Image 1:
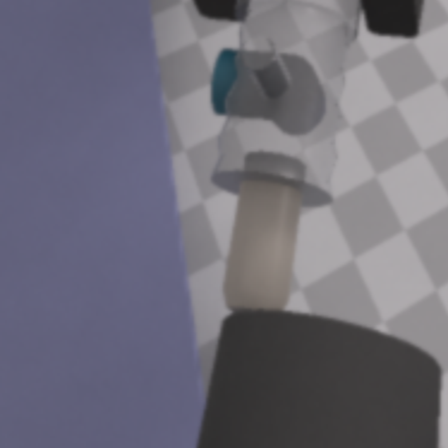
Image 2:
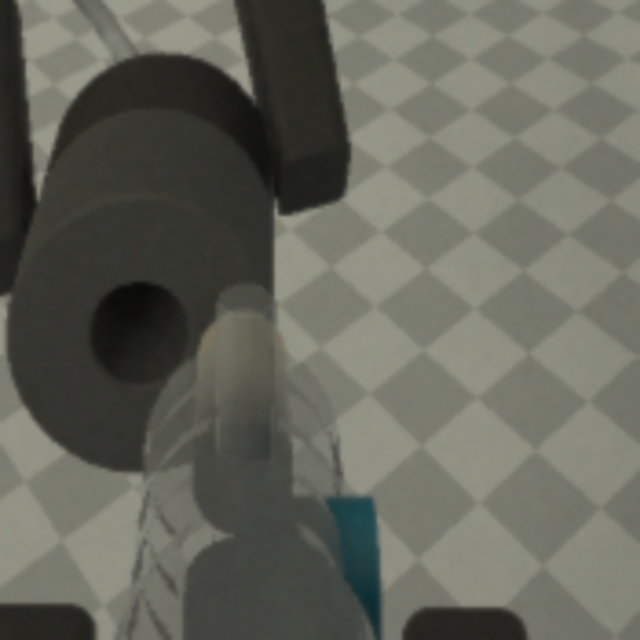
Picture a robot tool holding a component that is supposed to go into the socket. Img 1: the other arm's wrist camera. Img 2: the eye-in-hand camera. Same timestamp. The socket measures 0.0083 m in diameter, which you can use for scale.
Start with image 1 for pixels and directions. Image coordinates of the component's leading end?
(252, 312)
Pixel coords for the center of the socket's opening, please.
(330, 343)
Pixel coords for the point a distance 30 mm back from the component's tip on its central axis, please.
(295, 30)
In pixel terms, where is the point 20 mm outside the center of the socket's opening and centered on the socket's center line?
(356, 138)
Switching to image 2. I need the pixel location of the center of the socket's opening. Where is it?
(139, 335)
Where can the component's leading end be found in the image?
(242, 347)
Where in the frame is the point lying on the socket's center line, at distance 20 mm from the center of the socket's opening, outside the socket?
(110, 550)
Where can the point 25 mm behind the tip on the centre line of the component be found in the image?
(243, 604)
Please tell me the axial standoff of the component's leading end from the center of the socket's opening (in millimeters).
1.4 mm
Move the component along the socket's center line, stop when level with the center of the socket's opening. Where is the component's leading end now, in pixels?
(242, 335)
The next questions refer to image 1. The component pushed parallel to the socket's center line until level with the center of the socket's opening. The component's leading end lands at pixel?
(250, 328)
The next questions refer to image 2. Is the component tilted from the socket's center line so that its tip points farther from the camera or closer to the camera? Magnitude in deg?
Farther, 5°
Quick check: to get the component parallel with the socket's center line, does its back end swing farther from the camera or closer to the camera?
Farther
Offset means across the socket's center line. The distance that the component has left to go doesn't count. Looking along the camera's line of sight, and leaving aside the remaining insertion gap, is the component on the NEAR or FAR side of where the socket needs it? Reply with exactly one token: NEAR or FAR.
NEAR
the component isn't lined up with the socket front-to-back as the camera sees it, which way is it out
forward, toward the camera
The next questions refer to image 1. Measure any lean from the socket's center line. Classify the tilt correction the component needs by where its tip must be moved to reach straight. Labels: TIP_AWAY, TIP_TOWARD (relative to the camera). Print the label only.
TIP_TOWARD
